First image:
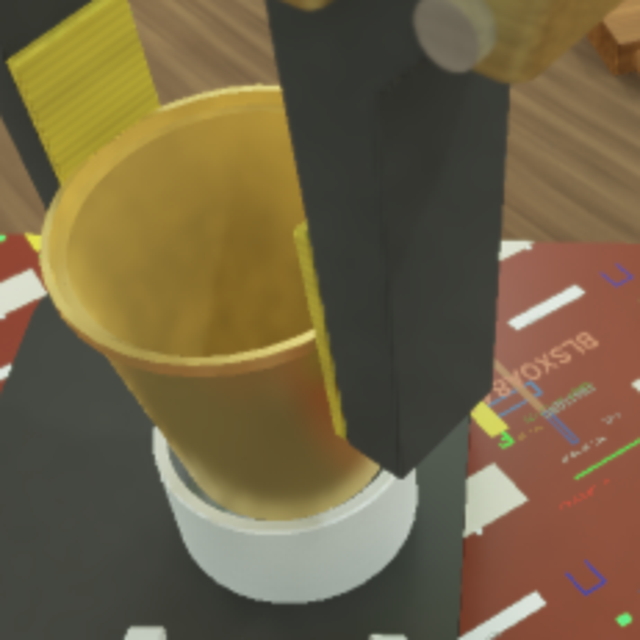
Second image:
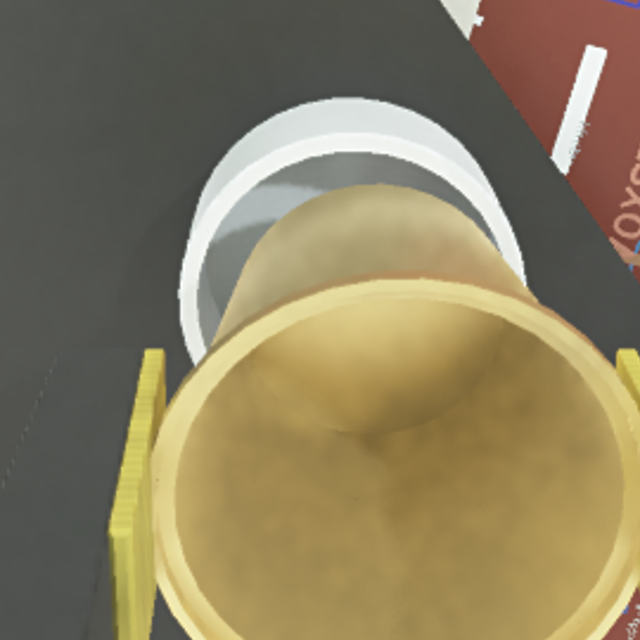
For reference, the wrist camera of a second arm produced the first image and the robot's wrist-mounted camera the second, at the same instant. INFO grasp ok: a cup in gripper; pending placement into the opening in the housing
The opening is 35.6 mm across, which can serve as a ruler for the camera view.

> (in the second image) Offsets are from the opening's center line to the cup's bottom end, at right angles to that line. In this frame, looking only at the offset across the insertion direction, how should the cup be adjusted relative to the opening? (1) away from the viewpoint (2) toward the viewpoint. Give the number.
2
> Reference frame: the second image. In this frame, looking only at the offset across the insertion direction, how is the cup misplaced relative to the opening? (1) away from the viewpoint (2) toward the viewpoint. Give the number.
1
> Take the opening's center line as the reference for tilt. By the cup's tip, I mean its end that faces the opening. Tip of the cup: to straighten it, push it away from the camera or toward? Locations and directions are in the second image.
Away
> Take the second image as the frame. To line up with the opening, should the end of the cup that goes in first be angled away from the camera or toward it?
away
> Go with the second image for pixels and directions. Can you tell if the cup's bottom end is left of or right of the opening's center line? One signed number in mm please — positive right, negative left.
2.1
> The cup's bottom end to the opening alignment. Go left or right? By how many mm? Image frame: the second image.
2.1 mm left
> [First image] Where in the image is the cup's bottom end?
(287, 428)
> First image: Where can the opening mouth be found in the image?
(282, 421)
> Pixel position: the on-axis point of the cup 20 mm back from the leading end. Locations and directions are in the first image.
(263, 343)
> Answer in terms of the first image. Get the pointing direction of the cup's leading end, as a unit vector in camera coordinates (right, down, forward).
[0.16, 0.56, 0.82]
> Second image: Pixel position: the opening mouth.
(352, 303)
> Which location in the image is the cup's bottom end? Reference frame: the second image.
(372, 315)
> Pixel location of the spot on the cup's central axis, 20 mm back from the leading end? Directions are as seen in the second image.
(383, 393)
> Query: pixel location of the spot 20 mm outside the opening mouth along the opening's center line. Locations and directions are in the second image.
(359, 367)
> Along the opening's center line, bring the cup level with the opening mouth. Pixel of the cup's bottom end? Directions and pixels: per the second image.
(372, 311)
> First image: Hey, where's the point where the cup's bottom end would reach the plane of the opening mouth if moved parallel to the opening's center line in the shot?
(288, 433)
